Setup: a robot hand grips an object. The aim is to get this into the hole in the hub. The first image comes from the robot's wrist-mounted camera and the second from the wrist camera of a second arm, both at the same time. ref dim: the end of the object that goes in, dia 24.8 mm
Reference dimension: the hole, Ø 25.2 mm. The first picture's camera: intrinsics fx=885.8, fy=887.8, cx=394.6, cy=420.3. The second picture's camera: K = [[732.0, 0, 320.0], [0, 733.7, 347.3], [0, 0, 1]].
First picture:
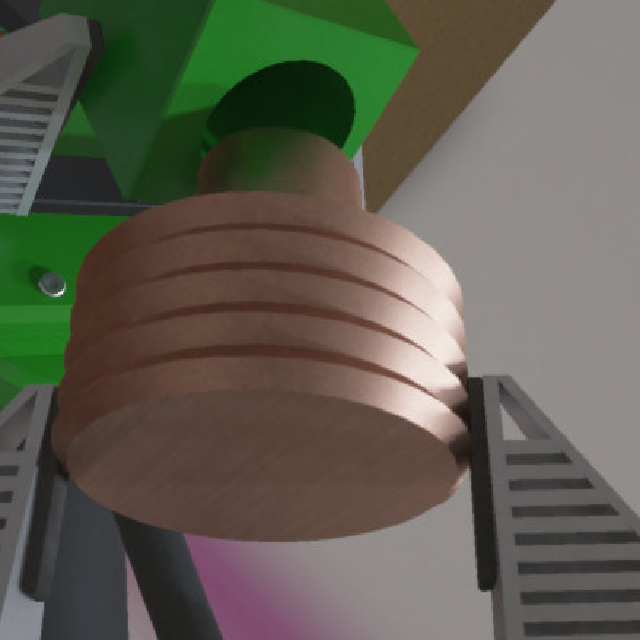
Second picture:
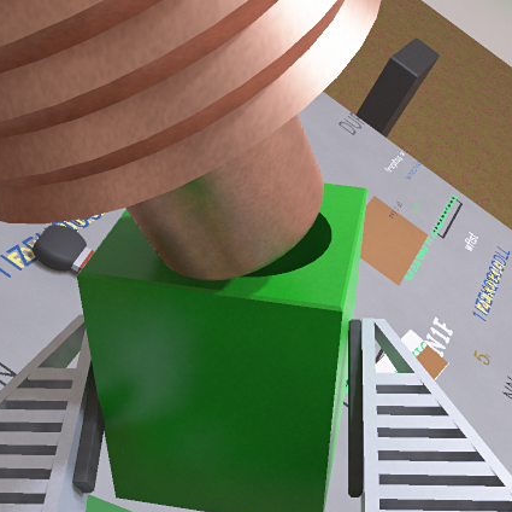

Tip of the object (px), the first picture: [280, 182]
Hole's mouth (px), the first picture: [280, 132]
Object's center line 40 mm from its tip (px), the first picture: [270, 415]
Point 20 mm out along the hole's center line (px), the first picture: [335, 226]
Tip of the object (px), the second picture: [241, 216]
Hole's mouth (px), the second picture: [247, 229]
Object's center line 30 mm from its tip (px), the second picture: [130, 12]
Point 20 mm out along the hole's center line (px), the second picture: [246, 95]
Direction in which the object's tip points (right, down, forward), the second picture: [0.32, 0.60, 0.74]
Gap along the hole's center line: 5 mm
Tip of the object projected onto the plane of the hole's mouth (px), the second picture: [241, 248]
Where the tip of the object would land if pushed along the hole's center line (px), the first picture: [267, 159]
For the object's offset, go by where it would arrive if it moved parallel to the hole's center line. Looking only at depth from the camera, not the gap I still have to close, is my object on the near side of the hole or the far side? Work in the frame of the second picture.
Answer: It's on the near side.
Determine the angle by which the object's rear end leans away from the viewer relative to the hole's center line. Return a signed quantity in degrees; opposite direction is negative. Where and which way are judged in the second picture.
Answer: -10
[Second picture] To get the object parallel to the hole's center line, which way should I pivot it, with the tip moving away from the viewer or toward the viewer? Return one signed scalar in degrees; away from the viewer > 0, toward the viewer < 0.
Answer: -10
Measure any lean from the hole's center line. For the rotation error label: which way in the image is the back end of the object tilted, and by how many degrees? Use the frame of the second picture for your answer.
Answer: Left, 23°
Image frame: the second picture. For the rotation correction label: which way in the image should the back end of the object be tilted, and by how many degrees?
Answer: Right, 23°
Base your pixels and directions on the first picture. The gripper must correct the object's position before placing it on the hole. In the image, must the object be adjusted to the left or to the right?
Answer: To the right
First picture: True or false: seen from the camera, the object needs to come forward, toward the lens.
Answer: True
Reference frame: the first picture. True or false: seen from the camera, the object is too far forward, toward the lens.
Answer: False
